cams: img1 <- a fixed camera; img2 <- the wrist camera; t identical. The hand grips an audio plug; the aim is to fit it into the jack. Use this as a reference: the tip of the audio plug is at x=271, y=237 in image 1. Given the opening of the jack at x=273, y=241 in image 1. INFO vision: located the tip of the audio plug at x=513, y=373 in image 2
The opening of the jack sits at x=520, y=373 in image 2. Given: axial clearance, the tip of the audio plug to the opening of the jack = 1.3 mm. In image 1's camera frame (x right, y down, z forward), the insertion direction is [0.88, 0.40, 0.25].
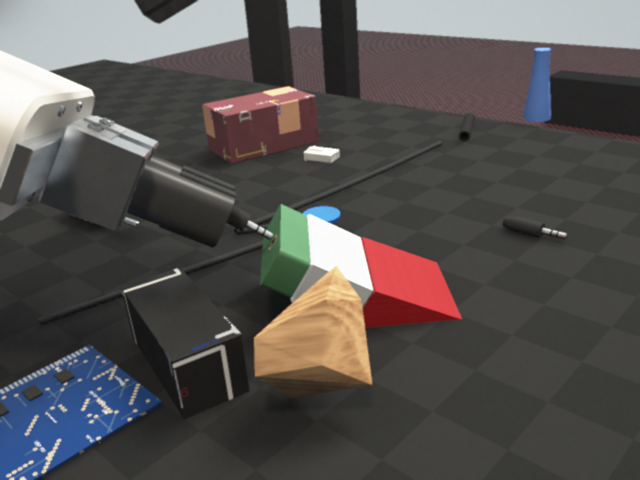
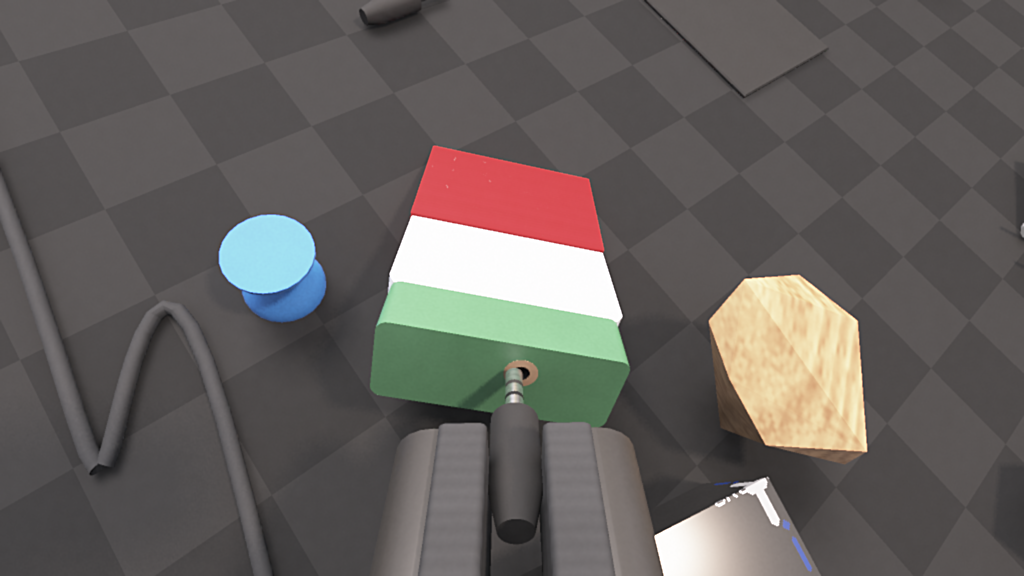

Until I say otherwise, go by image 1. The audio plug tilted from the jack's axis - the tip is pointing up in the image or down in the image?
Down
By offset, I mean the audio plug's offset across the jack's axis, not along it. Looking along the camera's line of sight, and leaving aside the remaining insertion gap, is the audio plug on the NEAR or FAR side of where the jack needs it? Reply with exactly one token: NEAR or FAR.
FAR
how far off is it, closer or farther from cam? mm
farther, 1.2 mm
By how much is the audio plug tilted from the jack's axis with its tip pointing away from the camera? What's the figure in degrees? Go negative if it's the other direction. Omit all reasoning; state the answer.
1.1
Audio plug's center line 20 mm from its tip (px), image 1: x=234, y=216
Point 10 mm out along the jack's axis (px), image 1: x=254, y=233
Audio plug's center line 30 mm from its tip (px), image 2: x=515, y=493
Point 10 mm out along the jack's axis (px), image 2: x=521, y=408
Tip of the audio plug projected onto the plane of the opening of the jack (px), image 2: x=513, y=369
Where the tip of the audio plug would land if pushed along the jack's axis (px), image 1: x=274, y=238
